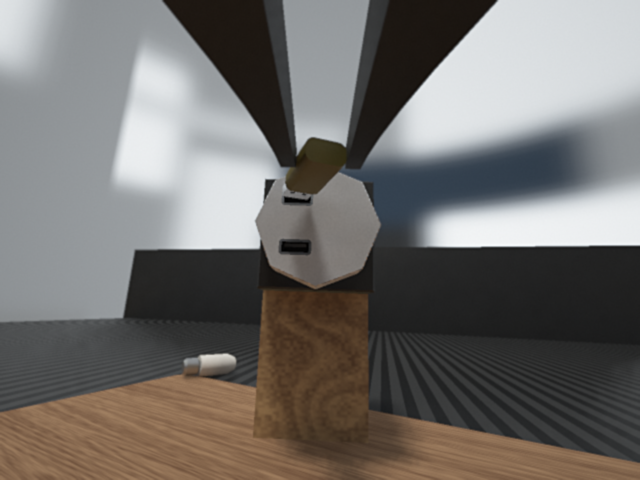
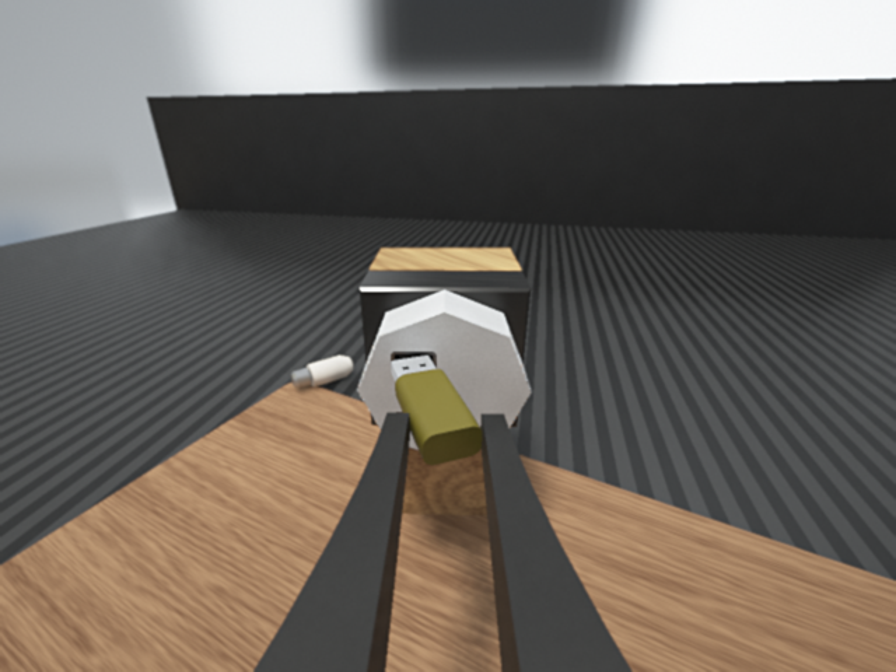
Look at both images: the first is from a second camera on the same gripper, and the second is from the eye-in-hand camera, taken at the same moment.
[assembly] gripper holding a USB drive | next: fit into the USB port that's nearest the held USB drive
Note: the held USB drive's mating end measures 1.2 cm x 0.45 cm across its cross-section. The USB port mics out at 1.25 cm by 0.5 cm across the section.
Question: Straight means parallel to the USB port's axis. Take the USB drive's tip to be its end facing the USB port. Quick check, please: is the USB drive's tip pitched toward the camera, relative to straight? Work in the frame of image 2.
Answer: No
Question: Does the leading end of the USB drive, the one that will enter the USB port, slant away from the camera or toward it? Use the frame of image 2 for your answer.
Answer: away
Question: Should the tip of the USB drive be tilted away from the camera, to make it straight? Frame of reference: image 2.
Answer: No
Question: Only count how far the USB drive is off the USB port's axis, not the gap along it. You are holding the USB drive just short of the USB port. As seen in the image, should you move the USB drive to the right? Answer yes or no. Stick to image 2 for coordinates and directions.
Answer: Yes
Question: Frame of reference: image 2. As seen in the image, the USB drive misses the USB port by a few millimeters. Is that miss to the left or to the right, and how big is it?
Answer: To the left, 1 mm
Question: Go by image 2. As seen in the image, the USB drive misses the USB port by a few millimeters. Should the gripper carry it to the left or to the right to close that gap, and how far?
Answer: To the right, 1 mm
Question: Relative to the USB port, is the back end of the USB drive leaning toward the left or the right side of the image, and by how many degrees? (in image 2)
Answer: Toward the right side, 19 degrees
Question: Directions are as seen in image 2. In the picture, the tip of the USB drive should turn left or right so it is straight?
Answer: right
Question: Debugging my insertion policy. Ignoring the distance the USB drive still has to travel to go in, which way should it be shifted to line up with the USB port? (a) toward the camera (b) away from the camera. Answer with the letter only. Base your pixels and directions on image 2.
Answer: b
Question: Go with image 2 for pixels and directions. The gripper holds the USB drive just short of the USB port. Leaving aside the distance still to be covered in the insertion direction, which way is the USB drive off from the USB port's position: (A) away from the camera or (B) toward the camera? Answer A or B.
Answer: B
